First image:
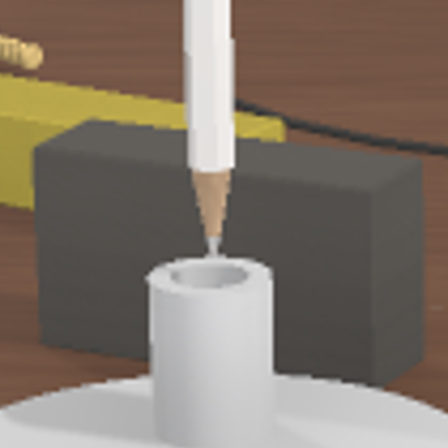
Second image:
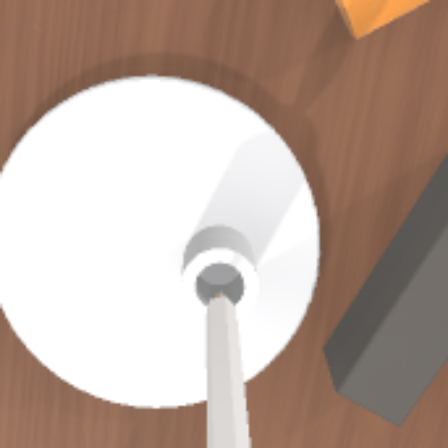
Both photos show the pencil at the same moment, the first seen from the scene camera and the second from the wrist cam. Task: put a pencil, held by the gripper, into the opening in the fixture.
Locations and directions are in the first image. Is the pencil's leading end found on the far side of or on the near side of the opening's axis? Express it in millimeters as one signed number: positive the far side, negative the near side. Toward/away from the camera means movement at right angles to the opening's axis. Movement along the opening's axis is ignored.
0.0
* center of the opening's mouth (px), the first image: (210, 275)
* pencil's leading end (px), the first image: (213, 257)
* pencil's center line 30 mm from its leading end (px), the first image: (208, 69)
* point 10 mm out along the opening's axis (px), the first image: (208, 214)
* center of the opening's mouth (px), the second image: (219, 286)
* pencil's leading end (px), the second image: (220, 292)
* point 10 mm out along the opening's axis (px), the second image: (220, 298)
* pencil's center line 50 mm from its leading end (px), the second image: (223, 361)
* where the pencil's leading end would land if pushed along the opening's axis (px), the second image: (219, 289)
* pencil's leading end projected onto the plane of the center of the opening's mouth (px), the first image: (214, 275)
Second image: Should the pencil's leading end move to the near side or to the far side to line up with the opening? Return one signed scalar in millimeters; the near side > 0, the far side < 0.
0.7
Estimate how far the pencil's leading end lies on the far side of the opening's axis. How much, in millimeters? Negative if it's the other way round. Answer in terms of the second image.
0.7
